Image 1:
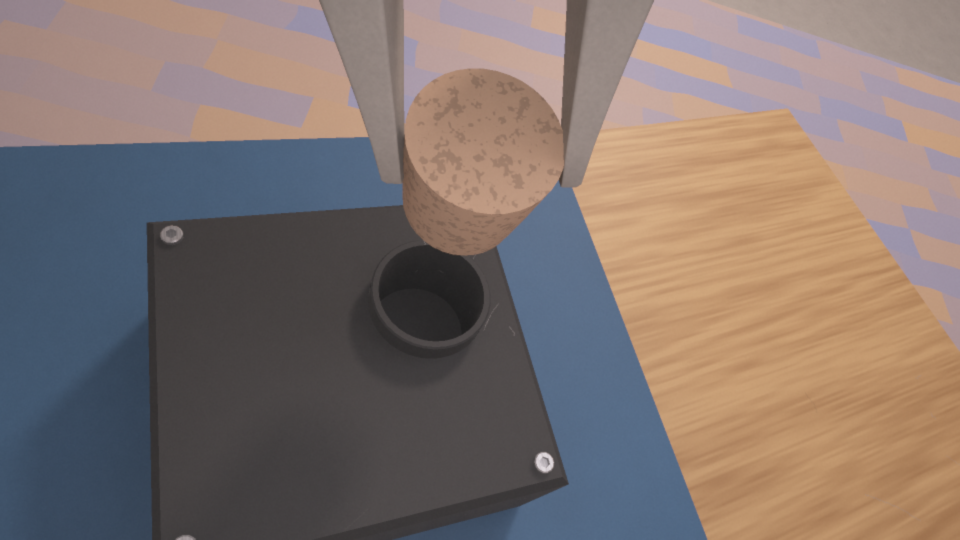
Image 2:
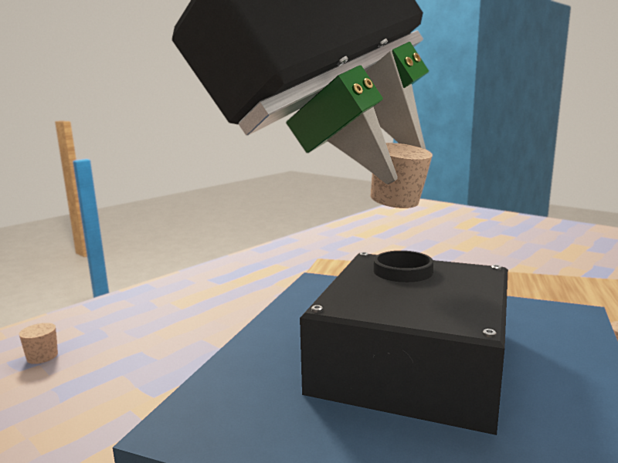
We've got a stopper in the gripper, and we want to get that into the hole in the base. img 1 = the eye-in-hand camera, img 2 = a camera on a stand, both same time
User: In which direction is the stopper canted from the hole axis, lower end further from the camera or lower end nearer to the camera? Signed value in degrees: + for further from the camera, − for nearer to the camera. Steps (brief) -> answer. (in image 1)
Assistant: If it were straight, the stopper would be seen about 38° from end-on
It's seen about 27° from end-on
Its back end leans 38 - 27 = 11° nearer to the camera, so its lower end points further from the camera
=> +11

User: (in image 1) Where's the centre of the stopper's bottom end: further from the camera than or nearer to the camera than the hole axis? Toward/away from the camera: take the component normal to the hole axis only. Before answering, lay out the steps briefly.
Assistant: Image 1: lower end at [461, 200], hole at [432, 291]
Image 2: lower end at [394, 199], hole at [403, 259]
Let g be the gap along the axis, d the offset away from image 1's camera, and s the offset to the right in image 1
s ≈ -1.7 mm
In image 1 it looks 18.6 mm out along the axis: 0.48 g + 0.88 d + 0.01 s = 18.6
In image 2 it looks 28.4 mm out along the axis: 0.94 g + 0.22 d + 0.24 s = 28.4
Solving: g = 29.5 mm, d = 5.1 mm
=> Further
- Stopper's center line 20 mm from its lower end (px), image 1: [482, 149]
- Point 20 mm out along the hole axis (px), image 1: [450, 248]
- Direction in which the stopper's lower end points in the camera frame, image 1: [-0.21, 0.31, 0.93]
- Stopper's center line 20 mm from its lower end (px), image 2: [401, 158]
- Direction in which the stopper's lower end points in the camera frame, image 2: [-0.10, 0.91, 0.41]
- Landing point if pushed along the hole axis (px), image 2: [393, 257]
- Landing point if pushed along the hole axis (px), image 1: [433, 270]

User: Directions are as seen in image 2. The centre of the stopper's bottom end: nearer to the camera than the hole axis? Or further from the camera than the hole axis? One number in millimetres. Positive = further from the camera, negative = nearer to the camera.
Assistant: +2.3

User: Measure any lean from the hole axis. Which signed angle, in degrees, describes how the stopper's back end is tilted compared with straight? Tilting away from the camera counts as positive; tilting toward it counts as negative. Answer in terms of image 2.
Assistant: -7°
